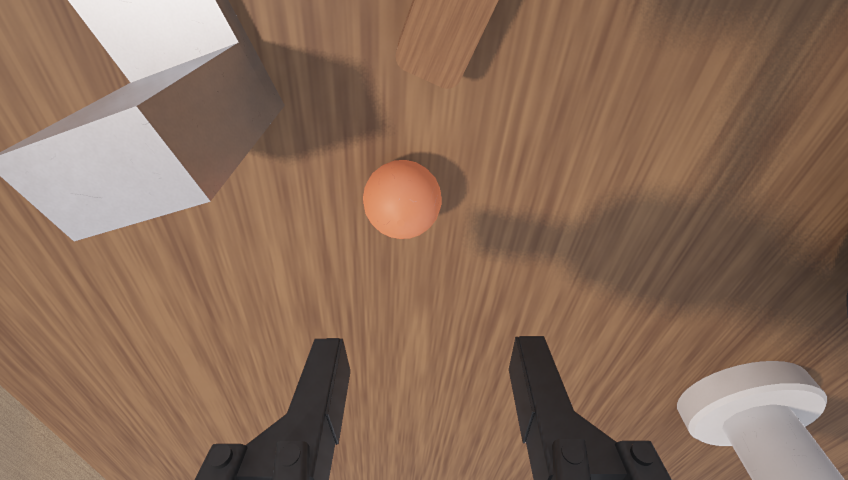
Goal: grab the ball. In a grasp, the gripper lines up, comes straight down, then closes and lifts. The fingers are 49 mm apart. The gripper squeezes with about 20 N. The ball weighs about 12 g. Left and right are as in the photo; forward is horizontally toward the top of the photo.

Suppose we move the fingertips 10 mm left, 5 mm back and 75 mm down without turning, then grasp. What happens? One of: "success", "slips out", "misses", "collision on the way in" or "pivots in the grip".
success

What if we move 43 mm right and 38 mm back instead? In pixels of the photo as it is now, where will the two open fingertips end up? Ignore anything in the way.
(479, 417) and (616, 416)

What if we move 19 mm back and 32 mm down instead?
(365, 315) and (490, 313)

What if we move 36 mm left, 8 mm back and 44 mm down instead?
(275, 272) and (398, 270)

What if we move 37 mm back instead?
(360, 416) and (496, 415)

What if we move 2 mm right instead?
(354, 355) and (519, 353)

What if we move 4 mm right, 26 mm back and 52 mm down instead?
(382, 289) and (492, 287)

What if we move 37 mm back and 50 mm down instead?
(373, 308) and (480, 307)
